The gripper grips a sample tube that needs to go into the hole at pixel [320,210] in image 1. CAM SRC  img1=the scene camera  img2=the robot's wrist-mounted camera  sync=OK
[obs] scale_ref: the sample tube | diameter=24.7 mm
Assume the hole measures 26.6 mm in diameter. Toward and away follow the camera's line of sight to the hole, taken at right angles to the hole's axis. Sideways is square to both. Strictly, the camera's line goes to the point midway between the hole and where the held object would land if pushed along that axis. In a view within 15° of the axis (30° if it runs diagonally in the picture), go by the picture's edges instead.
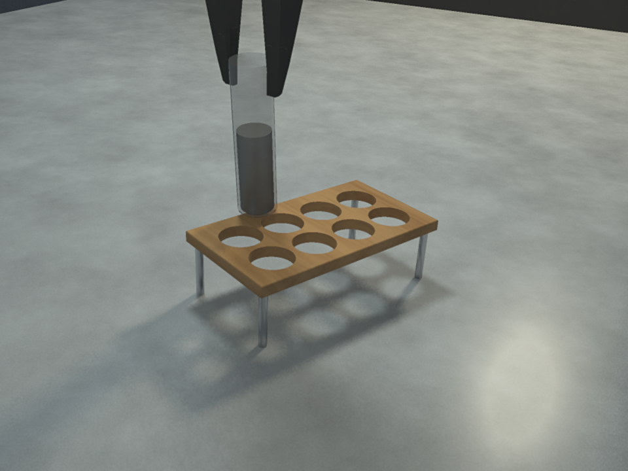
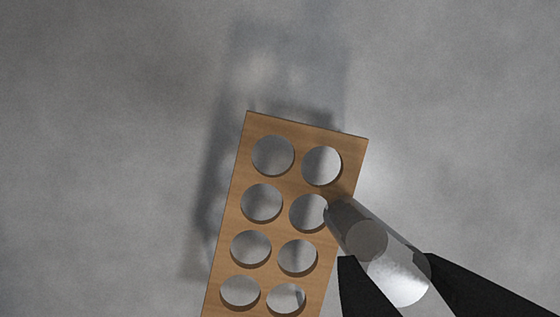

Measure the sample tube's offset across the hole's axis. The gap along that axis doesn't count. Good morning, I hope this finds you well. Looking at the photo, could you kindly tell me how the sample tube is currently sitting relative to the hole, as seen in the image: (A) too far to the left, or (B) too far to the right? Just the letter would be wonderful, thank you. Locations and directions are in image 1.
A
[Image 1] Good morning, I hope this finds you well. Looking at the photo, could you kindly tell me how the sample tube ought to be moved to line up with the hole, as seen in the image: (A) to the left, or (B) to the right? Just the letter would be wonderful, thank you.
B
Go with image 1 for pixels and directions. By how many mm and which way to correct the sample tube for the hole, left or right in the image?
40.0 mm right
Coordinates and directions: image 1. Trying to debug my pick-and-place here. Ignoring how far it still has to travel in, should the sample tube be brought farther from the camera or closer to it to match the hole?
Farther
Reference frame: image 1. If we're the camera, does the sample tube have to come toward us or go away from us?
away from us
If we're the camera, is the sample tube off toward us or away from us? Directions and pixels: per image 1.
toward us
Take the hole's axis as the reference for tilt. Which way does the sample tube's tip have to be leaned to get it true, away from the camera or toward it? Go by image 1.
Toward
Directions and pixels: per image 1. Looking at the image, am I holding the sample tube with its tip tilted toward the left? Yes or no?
No
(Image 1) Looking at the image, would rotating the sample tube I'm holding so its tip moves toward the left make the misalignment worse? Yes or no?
No
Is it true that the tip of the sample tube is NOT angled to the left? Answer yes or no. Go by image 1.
yes
